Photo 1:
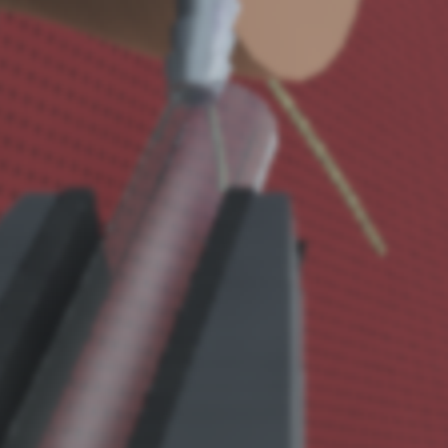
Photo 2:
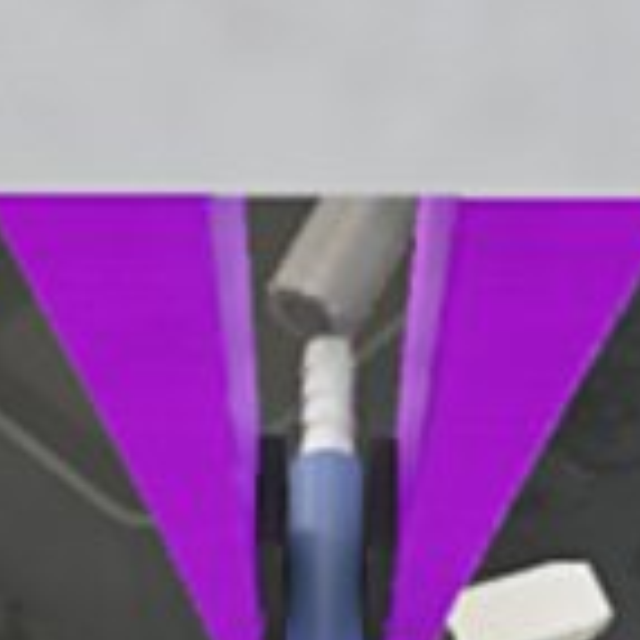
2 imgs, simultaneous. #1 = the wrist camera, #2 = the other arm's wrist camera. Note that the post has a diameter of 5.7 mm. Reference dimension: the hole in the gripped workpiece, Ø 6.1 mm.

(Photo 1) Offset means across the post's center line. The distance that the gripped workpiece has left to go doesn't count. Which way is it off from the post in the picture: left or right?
Right
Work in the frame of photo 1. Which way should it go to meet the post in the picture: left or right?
Left
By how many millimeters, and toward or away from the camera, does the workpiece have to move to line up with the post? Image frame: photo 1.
1 mm toward the camera.
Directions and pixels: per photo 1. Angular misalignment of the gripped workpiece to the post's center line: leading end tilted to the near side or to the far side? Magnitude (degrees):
far side, 25.4°
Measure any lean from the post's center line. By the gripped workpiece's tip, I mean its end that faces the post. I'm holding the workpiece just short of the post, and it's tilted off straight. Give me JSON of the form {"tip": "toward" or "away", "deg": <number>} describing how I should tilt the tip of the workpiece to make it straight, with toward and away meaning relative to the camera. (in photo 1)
{"tip": "toward", "deg": 25.4}
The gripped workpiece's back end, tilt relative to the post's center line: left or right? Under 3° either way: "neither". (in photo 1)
left
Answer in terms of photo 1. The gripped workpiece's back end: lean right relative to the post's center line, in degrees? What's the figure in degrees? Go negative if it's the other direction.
-8.1
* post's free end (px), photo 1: (192, 95)
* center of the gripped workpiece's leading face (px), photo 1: (220, 127)
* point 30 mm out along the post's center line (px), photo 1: (135, 431)
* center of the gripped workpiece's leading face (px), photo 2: (307, 319)
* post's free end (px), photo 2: (329, 349)
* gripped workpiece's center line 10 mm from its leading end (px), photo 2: (352, 242)
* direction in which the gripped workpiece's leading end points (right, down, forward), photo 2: [-0.46, 0.84, -0.28]
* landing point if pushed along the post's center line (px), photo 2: (307, 338)
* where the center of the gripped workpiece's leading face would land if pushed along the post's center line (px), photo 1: (223, 105)
